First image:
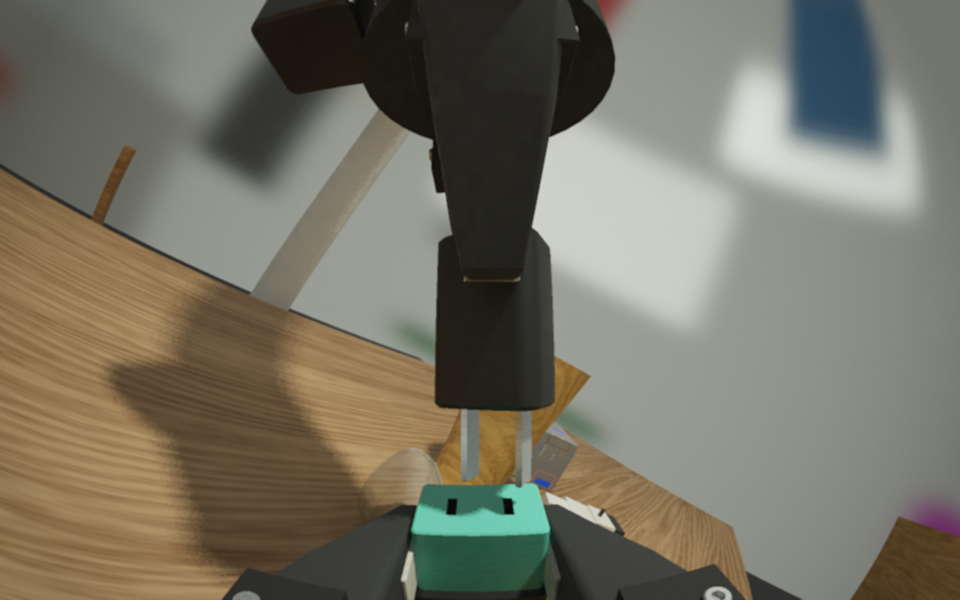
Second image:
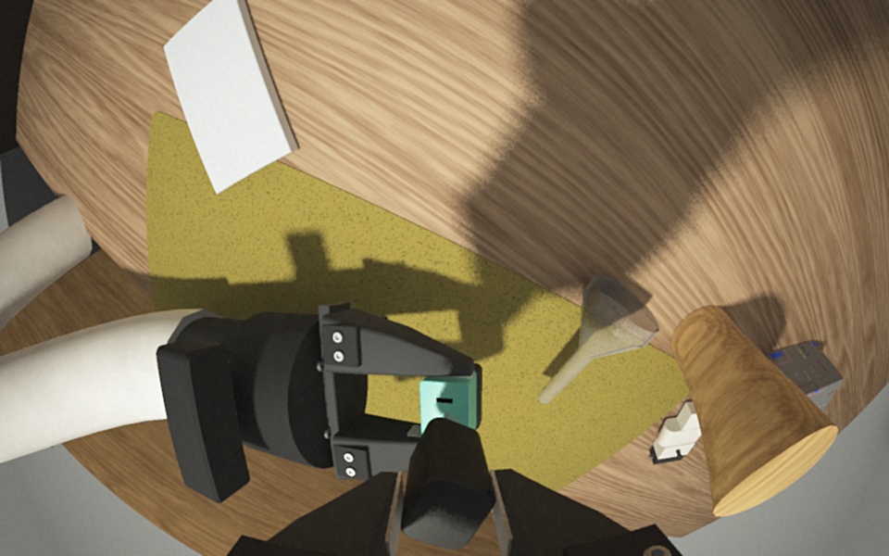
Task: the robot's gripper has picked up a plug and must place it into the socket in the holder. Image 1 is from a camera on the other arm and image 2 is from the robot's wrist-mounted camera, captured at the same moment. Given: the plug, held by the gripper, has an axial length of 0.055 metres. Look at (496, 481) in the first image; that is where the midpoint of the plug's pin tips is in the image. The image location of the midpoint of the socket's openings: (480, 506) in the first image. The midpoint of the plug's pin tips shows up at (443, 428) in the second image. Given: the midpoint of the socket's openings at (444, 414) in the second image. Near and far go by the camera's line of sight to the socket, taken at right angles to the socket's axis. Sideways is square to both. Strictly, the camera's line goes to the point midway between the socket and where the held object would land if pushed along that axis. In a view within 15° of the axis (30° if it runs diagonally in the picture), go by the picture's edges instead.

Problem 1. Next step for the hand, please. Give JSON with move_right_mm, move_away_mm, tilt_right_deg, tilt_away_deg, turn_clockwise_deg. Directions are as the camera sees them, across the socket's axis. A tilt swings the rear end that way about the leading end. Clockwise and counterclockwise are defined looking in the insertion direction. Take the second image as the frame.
{"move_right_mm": -2.7, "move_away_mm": -2.5, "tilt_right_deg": -13, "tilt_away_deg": 7, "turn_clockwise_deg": -25}
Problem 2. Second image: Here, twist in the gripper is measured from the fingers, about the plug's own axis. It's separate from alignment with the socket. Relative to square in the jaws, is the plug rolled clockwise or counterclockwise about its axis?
clockwise
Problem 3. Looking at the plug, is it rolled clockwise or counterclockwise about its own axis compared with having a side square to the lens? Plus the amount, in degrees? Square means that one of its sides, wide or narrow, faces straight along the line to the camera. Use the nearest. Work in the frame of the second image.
26° clockwise
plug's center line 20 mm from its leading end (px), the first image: (496, 394)
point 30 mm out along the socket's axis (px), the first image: (480, 382)
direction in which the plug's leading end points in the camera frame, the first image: [0.00, 0.98, -0.21]
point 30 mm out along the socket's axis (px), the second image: (422, 448)
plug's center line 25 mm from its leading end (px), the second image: (444, 460)
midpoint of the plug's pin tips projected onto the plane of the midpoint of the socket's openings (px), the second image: (447, 422)
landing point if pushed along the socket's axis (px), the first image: (495, 503)
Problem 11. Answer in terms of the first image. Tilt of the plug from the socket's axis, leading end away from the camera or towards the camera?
towards
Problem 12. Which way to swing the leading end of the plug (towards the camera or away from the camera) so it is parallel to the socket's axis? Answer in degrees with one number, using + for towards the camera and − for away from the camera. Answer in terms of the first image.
-15
